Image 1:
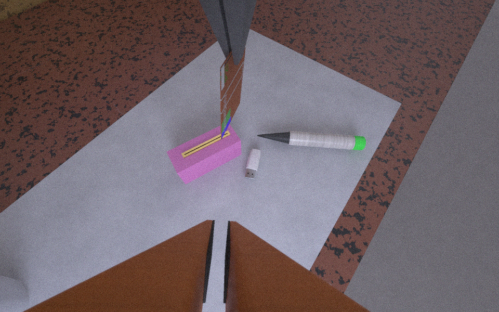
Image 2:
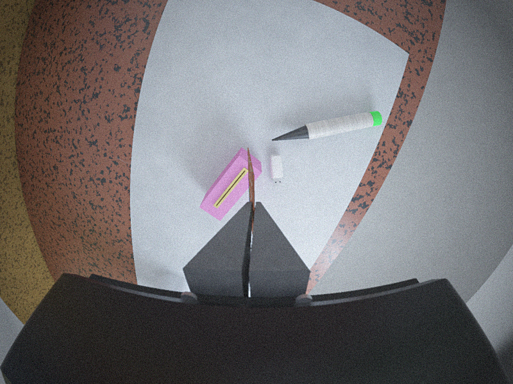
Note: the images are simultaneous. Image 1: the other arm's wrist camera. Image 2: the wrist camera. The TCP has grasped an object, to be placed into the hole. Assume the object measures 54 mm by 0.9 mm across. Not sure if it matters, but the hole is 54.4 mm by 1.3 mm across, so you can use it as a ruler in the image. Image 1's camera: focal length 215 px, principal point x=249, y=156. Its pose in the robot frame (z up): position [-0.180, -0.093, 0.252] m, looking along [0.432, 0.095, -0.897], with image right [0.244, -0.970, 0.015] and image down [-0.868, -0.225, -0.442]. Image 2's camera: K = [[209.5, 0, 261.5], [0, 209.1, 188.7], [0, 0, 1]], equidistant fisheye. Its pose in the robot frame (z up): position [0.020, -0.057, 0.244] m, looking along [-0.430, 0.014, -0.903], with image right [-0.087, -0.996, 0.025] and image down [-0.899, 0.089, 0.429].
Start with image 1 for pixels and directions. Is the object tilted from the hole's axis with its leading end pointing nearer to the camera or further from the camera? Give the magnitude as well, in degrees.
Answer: 1.7° nearer
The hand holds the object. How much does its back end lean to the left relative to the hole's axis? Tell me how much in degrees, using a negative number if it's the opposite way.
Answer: -6.0
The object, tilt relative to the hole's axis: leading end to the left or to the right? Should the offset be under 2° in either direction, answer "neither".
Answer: Left
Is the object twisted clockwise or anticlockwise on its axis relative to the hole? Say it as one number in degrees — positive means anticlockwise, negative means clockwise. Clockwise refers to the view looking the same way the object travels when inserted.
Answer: 39.3
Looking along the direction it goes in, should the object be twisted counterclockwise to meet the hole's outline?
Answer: No.
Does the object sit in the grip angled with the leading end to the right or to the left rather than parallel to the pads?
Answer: Left
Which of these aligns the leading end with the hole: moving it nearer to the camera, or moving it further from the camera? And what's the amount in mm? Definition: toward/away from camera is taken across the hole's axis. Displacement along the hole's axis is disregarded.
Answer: 8.6 mm nearer
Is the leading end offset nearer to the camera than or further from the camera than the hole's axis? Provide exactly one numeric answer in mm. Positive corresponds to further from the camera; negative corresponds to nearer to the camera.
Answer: 8.6
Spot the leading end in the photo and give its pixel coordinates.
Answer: x=231, y=120
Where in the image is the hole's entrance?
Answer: x=206, y=143
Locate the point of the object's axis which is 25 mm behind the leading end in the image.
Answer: x=231, y=103
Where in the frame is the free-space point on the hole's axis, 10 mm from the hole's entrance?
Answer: x=205, y=139
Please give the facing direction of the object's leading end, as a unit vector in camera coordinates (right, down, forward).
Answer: [-0.11, 0.49, 0.87]
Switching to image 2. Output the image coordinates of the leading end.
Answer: x=248, y=176
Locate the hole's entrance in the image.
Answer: x=229, y=189
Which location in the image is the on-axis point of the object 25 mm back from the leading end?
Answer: x=249, y=185
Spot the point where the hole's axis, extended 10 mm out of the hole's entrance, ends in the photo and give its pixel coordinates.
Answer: x=228, y=193
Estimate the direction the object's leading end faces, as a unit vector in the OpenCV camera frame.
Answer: [-0.10, -0.35, 0.93]
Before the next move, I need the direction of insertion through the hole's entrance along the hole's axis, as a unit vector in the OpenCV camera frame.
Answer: [-0.03, -0.43, 0.90]
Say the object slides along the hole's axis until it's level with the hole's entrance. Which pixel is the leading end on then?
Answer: x=249, y=167
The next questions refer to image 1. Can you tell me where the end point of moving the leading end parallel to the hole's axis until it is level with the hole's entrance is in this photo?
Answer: x=232, y=132
